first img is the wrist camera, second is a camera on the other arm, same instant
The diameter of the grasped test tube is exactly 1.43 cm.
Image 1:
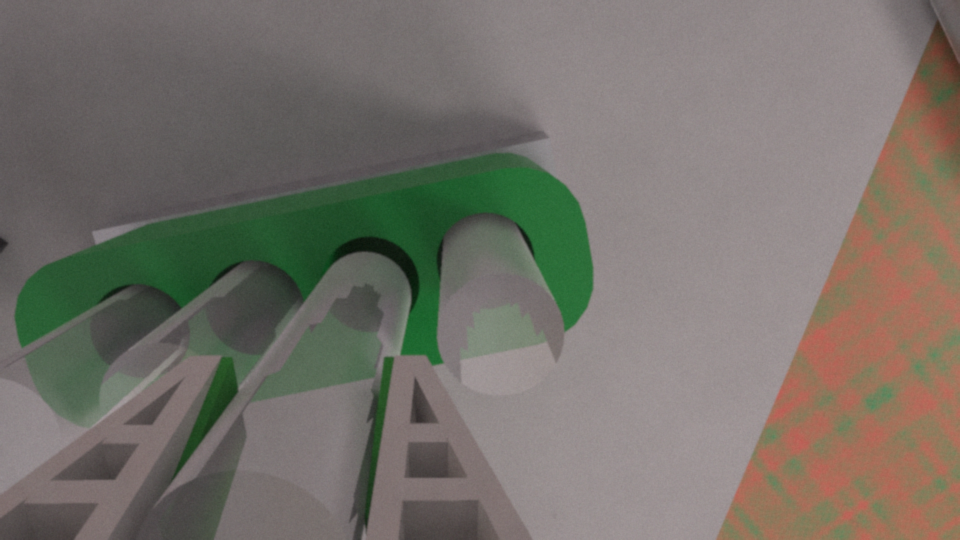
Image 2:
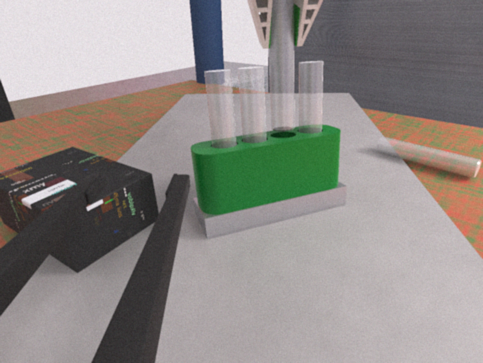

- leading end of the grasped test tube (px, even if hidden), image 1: [366, 294]
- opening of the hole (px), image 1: [370, 284]
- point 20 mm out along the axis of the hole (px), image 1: [355, 318]
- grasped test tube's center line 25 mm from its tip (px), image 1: [345, 342]
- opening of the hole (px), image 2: [283, 134]
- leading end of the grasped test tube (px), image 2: [283, 129]
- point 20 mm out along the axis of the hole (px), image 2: [282, 102]
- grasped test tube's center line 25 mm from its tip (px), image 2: [282, 87]
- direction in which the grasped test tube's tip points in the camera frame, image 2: [0.07, 0.92, 0.37]
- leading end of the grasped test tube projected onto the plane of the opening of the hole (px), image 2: [283, 135]
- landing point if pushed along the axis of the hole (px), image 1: [368, 289]
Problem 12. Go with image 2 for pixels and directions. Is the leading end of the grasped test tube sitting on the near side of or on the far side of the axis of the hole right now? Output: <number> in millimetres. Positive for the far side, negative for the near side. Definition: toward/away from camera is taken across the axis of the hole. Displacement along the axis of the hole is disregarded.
-0.8
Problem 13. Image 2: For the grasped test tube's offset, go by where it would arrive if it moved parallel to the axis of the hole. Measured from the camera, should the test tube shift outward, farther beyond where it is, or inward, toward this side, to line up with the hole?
Outward
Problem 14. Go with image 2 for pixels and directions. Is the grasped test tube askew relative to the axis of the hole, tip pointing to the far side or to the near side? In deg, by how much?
0°
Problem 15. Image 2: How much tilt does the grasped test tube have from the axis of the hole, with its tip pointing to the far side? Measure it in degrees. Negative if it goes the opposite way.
0
